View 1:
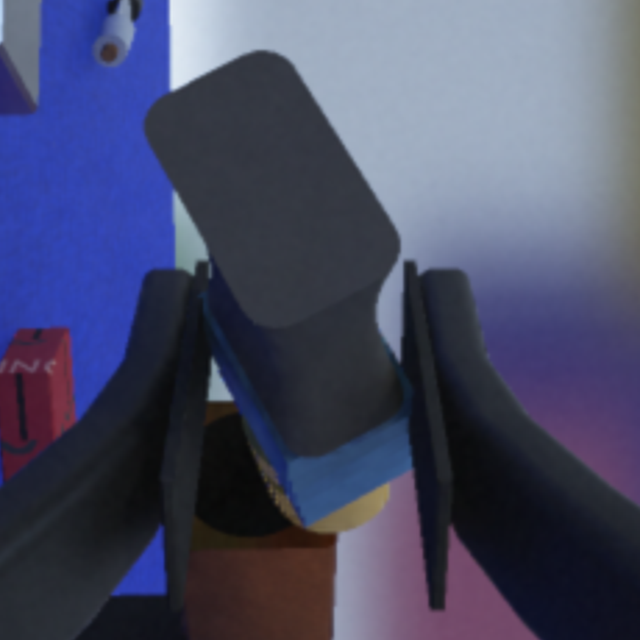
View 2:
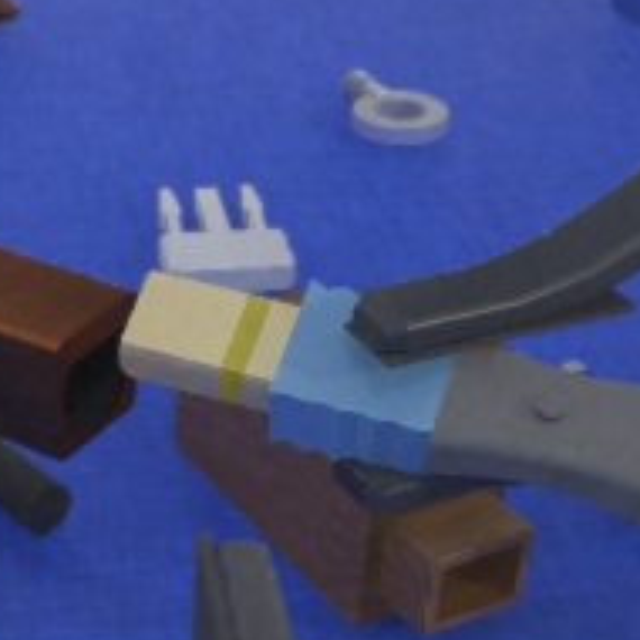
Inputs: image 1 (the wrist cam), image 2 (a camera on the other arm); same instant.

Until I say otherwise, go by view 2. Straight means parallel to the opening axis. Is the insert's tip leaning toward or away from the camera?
It's leaning toward the camera.
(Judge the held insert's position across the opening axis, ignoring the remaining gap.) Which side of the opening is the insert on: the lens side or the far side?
the lens side
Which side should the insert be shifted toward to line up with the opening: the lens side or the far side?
the far side
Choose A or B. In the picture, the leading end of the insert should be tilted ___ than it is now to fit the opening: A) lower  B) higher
B
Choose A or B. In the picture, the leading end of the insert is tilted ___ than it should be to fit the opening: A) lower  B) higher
A
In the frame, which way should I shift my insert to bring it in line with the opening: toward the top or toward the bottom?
bottom
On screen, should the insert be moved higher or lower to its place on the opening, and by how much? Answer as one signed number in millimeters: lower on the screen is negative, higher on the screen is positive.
-8.6 mm
